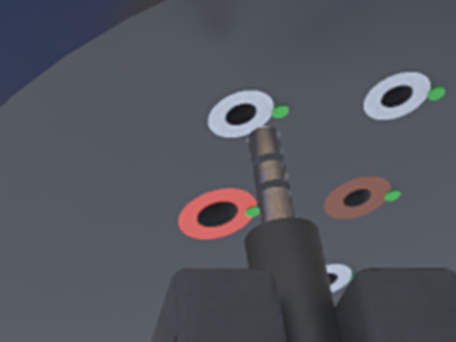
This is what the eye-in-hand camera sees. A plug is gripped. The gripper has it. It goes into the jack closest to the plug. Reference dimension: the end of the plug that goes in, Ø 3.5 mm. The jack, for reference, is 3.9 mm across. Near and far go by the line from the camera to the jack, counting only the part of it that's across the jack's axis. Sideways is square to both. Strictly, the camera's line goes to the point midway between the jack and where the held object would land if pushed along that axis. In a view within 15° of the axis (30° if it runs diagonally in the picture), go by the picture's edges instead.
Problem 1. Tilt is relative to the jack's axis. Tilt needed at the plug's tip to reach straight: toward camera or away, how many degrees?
Away, 2.0°
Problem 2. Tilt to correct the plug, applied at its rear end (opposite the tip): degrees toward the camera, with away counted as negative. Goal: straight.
2.0°
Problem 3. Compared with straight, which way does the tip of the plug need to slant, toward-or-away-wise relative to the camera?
Away from the camera
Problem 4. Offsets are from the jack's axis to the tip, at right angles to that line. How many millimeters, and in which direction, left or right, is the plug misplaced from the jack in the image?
2 mm, right
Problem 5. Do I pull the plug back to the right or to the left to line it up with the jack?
left
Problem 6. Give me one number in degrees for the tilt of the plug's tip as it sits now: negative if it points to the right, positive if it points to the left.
-8.0°
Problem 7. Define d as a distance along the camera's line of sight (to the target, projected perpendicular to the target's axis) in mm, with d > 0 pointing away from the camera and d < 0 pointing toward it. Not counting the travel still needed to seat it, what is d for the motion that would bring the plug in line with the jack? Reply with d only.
6
